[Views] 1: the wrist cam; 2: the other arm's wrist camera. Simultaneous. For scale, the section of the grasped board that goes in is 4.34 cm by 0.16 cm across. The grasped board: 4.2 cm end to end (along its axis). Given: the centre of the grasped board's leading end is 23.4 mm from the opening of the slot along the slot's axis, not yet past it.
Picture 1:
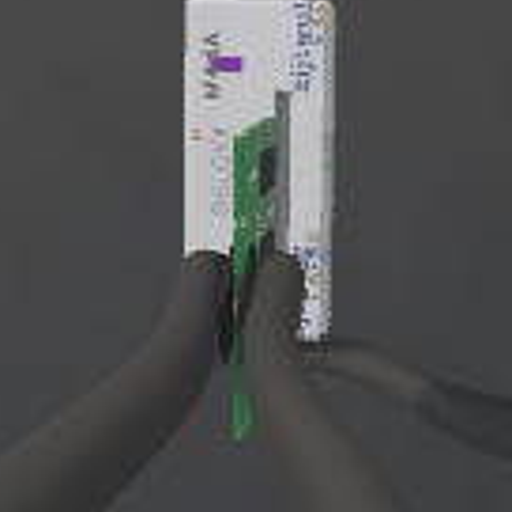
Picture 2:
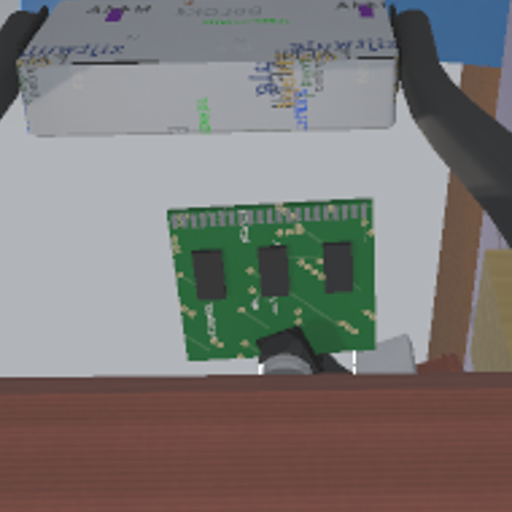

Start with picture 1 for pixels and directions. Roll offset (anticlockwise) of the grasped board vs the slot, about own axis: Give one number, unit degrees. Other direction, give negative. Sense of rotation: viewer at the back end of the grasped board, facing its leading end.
0

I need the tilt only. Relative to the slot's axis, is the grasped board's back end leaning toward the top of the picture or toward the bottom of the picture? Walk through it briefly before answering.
Leading end at (270,237)
10 mm back along its center line: (263,248)
If it were straight, that would be at (263,246)
The difference has a component of 2.2 px toward the bottom of the picture
At about 5.81 px/mm, that's 2.2 / 5.81 = 0.4 mm
Its back end leans asin(0.4 / 10) = 2° that way, so its leading end points toward the top of the picture
Final answer: Down

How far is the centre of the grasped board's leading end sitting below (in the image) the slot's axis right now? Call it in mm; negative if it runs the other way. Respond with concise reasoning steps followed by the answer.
Leading end at (270,237), slot at (281,202)
Gap along the axis ≈ 23.4 mm
Pushed straight in, it lands at (282,221)
Its miss has a component of 19.0 px toward the bottom of the picture
Scale that way ≈ 4.94 px/mm
Offset = 19.0 / 4.94 = 3.8 mm
Final answer: +3.8
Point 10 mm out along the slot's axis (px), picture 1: (276,208)
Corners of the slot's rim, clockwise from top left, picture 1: (275,90), (290,90), (287,312), (272,312)
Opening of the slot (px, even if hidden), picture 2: (247,109)
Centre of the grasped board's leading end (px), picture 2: (270,205)
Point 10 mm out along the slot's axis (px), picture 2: (249,151)
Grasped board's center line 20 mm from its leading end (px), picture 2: (276,279)
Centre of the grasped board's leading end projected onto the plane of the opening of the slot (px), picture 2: (267,109)

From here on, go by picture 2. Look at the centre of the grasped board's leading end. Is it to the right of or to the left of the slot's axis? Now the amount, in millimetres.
Right, 3.8 mm

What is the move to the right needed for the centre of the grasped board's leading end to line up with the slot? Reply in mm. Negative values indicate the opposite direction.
-3.8
